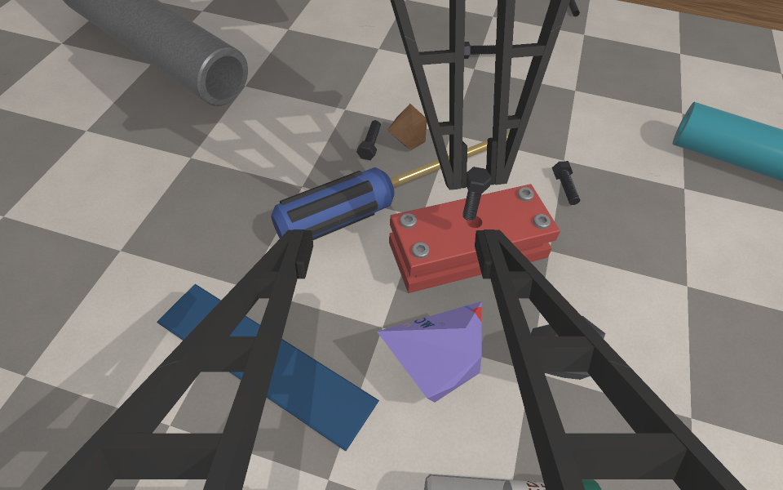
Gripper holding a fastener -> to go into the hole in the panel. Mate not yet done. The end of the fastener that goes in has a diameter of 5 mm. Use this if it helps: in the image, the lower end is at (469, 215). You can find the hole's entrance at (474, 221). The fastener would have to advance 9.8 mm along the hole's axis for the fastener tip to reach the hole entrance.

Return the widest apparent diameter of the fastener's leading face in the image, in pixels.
13 px
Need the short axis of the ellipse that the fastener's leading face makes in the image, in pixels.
10 px
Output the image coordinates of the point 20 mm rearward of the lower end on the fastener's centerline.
(478, 177)
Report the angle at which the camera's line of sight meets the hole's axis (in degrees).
40 degrees
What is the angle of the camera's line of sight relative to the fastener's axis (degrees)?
40 degrees
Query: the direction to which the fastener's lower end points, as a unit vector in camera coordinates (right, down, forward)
[-0.03, 0.58, 0.81]
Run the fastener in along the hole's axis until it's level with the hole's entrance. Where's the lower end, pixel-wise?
(465, 232)
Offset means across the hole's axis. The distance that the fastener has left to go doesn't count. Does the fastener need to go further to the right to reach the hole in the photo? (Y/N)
Y
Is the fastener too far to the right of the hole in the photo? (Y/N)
N
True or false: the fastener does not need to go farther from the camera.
False
